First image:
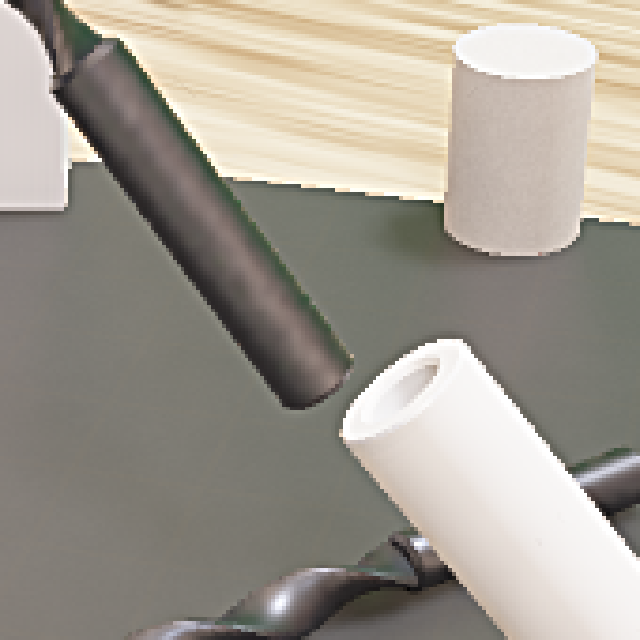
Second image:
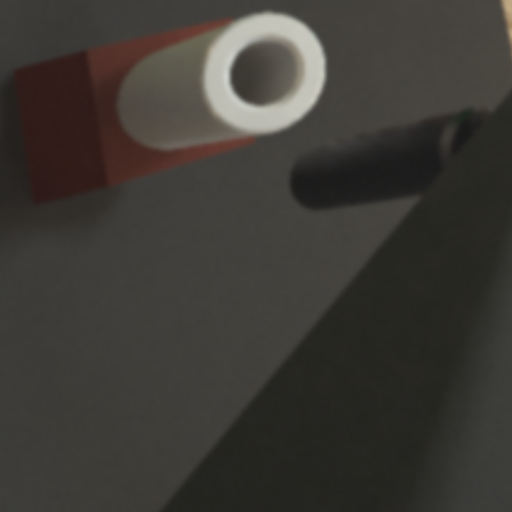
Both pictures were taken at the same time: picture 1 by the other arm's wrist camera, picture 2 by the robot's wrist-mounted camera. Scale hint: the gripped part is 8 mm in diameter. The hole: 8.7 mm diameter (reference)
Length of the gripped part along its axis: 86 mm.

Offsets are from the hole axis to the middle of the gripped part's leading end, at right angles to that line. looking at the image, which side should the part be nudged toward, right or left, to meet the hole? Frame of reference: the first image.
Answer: right

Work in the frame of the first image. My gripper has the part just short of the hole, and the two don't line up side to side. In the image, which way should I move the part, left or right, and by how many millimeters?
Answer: Right, 5.8 mm

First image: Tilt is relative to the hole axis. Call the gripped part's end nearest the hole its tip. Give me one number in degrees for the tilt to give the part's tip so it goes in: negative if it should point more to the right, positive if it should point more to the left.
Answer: -3°

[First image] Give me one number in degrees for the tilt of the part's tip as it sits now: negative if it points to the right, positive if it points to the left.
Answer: +3°

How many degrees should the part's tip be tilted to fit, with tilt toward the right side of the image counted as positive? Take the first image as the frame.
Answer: 3°

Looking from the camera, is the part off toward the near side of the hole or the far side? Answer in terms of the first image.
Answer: Near side

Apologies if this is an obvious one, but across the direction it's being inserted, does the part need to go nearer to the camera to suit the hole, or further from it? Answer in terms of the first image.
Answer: further

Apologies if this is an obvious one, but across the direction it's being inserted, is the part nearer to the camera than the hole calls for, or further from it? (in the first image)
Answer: nearer
